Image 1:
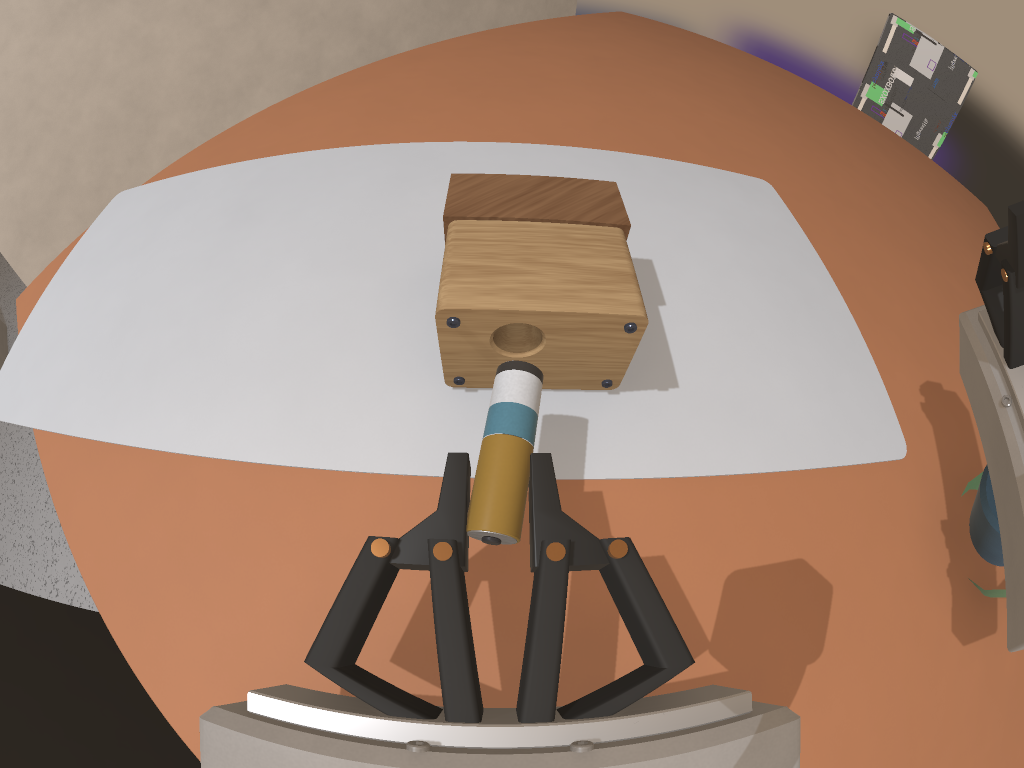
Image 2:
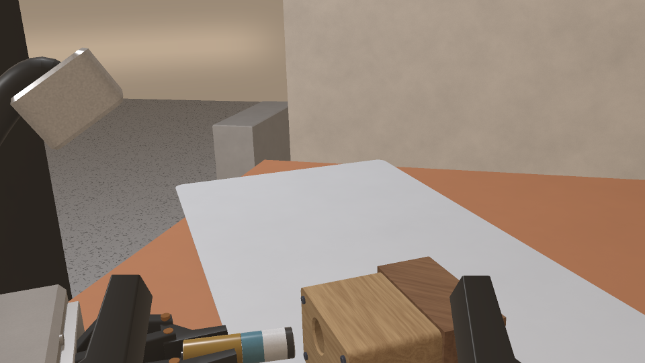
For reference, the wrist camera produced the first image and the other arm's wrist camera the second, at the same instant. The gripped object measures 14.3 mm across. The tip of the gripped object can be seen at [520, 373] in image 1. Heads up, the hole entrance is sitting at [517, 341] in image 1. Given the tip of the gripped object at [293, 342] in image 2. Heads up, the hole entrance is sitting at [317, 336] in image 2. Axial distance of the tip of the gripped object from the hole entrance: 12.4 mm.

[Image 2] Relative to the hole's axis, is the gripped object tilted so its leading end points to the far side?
No
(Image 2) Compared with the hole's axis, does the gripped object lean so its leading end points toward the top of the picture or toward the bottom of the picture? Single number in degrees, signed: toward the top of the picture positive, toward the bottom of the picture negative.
-5
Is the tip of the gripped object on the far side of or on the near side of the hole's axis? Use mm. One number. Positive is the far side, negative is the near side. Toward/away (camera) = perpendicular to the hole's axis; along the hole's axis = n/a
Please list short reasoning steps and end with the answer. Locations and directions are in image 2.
Image 2: leading end at [293, 342], hole at [317, 336]
Image 1: leading end at [520, 373], hole at [517, 341]
Let g be the gap along the axis, d the offset away from image 2's camera, and s the offset downward in image 2
s ≈ 0.2 mm
In image 2 it looks 11.9 mm out along the axis: 0.97 g + 0.26 d = 11.9
In image 1 it looks 0.5 mm across the axis (right is positive): -0.87 d + 0.5 s = 0.5
Solving: g = 12.4 mm, d = -0.5 mm
=> -0.5
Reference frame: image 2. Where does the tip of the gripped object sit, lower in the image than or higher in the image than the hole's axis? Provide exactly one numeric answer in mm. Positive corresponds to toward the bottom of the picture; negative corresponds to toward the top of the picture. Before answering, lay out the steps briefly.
Leading end at [293, 342], hole at [317, 336]
Gap along the axis ≈ 12.4 mm
Pushed straight in, it lands at [318, 336]
Its miss has a component of 0.4 px toward the bottom of the picture
Scale that way ≈ 2.18 px/mm
Offset = 0.4 / 2.18 = 0.2 mm
=> +0.2
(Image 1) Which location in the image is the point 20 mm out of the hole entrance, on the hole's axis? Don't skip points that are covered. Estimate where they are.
[518, 395]
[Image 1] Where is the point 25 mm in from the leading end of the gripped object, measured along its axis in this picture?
[507, 449]
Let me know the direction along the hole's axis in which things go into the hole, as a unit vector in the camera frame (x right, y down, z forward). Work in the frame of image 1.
[-0.01, -0.85, 0.53]
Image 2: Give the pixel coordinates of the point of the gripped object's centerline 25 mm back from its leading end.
[239, 349]
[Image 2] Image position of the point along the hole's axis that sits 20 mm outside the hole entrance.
[277, 345]
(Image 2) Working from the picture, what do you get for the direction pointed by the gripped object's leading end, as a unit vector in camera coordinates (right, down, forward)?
[0.98, -0.08, 0.16]
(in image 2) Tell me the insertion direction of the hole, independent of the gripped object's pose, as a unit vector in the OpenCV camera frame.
[0.94, -0.13, 0.31]
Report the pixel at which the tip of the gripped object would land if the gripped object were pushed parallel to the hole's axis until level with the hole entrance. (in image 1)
[519, 341]
